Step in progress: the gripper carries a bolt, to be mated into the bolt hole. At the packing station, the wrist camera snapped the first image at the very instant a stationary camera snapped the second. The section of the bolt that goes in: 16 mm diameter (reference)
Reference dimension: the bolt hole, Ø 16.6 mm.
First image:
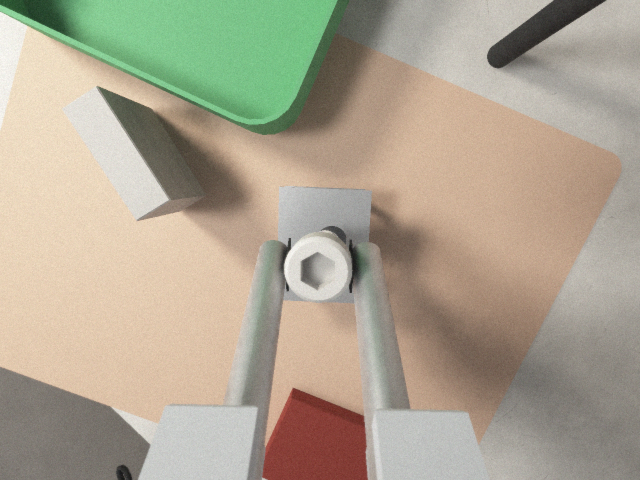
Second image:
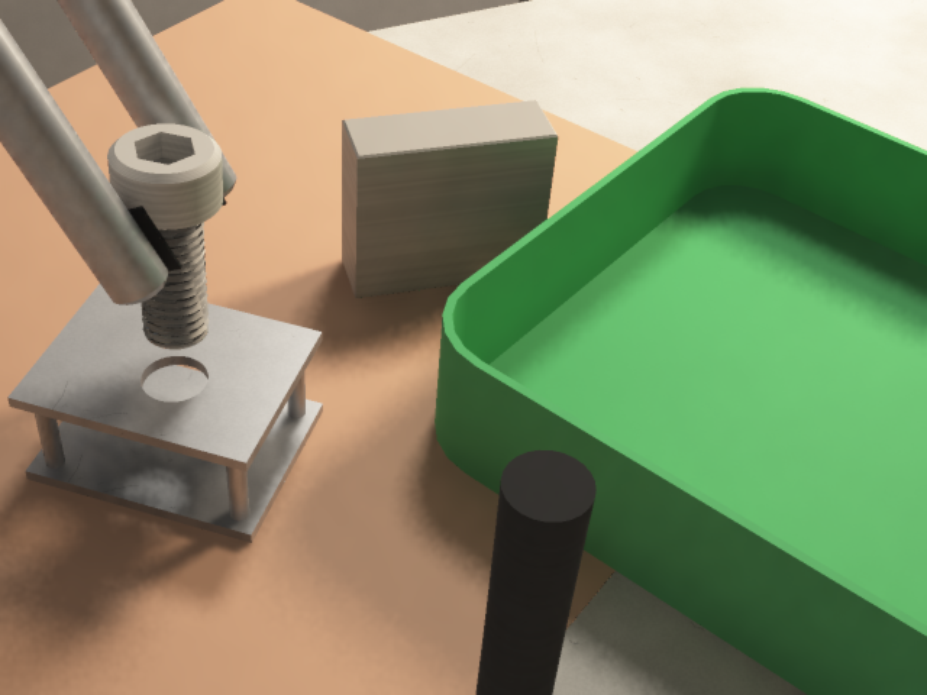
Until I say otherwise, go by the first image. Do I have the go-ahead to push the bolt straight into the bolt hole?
Not yet. Swing the bolt's tail end 4° right, pivoting on its tip. Shift the bolt 3.3 mm right. Then guide it straight in.
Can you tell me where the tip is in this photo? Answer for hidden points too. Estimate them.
(325, 245)
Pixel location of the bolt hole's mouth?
(331, 241)
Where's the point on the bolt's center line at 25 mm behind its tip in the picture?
(322, 255)
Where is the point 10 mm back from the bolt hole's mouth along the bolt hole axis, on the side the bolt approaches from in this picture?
(332, 244)
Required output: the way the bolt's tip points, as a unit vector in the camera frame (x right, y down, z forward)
[0.07, -0.14, 0.99]
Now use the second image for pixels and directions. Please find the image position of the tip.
(176, 331)
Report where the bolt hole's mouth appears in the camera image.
(174, 378)
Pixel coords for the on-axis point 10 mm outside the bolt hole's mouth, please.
(171, 349)
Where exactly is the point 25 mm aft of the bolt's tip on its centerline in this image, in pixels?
(171, 247)
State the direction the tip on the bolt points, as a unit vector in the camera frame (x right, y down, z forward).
[-0.09, 0.78, 0.62]
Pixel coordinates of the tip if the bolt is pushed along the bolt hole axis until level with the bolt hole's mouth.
(180, 369)
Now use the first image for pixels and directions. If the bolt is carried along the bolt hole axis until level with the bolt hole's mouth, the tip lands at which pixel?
(325, 240)
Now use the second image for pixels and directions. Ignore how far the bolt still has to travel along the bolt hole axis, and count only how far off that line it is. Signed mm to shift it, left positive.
1.7 mm
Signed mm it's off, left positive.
-1.7 mm
